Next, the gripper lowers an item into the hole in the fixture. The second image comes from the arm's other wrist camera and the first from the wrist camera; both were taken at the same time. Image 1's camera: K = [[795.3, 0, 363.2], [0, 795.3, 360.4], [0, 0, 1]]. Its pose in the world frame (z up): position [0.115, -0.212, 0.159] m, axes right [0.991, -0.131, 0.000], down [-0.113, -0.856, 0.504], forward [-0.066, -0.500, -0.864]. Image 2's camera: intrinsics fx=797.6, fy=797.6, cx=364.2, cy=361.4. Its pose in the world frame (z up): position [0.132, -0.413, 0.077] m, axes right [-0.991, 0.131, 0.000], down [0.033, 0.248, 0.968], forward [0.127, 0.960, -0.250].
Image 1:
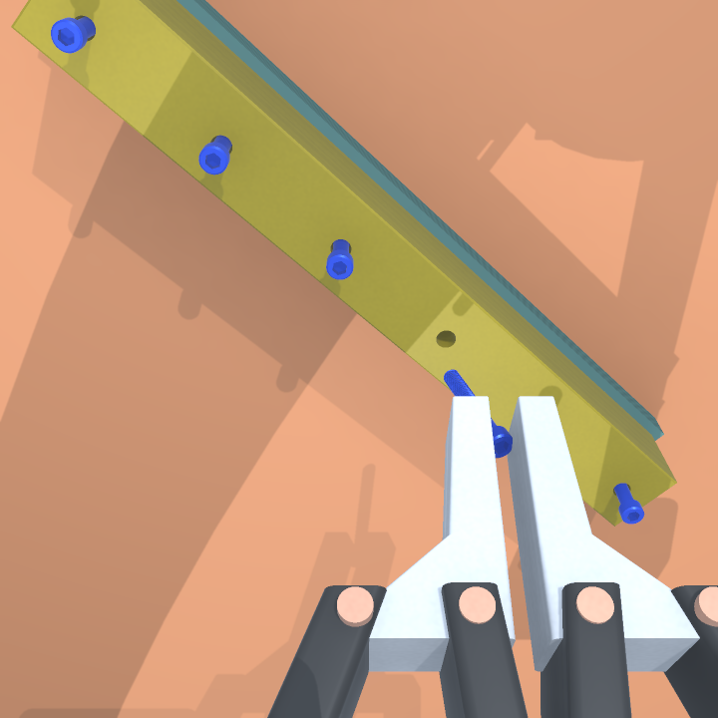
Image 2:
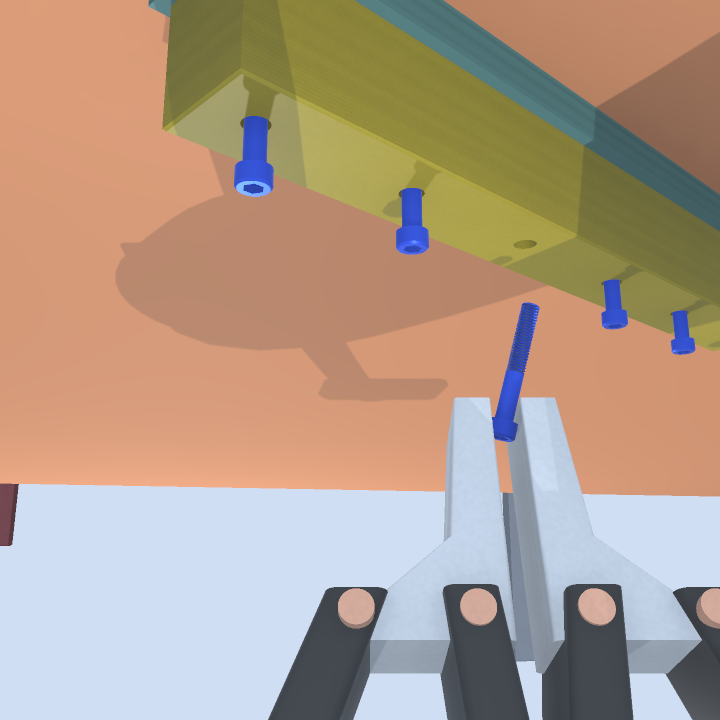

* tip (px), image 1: (450, 376)
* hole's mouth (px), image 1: (446, 339)
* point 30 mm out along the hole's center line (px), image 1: (462, 429)
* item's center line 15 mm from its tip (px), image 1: (483, 422)
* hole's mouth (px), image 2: (525, 244)
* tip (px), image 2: (530, 305)
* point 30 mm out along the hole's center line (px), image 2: (534, 423)
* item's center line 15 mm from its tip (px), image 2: (510, 394)
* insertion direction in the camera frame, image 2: [0.00, -0.97, 0.25]
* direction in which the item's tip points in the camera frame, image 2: [0.27, -0.93, 0.24]
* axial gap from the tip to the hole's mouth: 11.2 mm
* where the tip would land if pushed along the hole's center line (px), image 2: (527, 240)
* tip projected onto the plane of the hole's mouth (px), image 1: (445, 345)
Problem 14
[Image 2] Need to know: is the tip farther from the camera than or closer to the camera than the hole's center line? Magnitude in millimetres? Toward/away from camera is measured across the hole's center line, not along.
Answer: 1.4 mm closer
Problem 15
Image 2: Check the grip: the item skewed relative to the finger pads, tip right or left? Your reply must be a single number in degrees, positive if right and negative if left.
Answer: 15
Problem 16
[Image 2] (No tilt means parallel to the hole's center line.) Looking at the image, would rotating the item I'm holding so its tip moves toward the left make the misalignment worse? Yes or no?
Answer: No
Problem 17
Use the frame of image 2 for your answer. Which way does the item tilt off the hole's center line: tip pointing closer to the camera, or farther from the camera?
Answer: farther
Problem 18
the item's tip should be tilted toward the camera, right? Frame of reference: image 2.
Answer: yes
